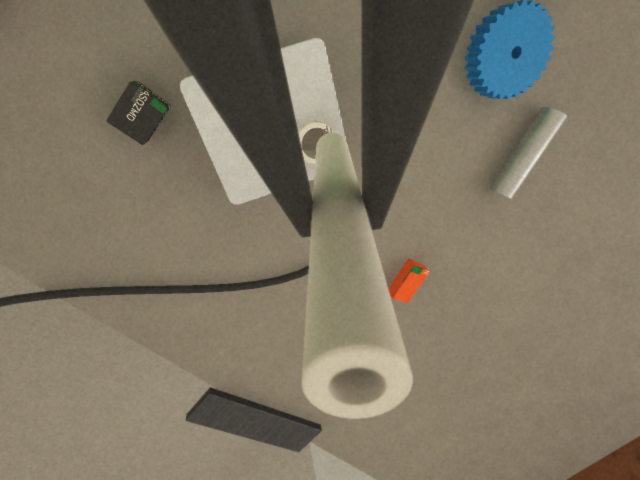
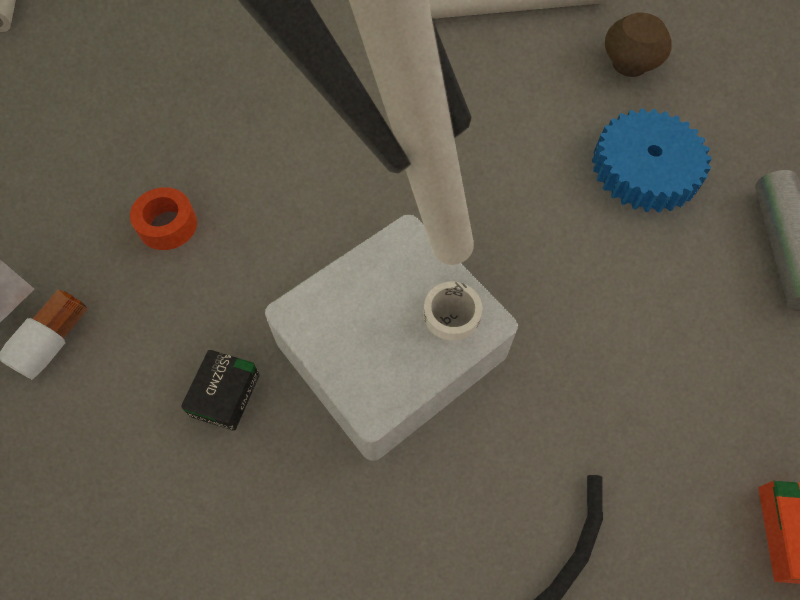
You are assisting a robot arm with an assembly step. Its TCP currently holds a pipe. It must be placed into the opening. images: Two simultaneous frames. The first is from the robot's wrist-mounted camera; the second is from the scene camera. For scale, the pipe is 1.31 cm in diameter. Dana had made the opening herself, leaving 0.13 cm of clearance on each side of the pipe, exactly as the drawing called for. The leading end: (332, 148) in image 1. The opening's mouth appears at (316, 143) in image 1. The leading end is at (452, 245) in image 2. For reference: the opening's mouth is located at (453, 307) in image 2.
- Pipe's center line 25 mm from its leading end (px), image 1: (333, 167)
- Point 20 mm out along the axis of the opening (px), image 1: (325, 152)
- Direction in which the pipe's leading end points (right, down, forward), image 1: [0.01, -0.49, 0.87]
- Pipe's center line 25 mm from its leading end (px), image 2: (443, 208)
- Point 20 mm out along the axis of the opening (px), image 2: (457, 280)
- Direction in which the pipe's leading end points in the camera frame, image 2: [0.17, 0.35, 0.92]
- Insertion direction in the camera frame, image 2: [-0.02, 0.46, 0.89]
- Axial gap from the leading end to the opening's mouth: 35 mm
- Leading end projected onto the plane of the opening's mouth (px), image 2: (445, 297)
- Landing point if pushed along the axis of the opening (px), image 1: (314, 134)
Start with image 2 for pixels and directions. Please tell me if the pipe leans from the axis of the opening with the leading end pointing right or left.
Right
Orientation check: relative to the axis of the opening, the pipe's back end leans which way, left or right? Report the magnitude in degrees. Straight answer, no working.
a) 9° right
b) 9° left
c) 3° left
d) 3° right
b
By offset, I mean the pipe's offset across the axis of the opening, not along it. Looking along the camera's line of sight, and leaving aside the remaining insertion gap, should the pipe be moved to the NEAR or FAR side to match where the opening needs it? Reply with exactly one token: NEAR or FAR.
NEAR
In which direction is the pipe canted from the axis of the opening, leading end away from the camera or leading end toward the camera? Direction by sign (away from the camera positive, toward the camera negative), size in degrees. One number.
9
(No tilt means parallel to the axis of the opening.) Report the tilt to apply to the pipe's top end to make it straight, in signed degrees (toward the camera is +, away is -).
-9°
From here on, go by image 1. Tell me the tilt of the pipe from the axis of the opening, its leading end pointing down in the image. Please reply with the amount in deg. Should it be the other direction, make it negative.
-2
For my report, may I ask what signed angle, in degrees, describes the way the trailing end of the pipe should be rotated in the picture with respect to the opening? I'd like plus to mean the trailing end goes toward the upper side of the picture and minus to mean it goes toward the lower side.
+2°
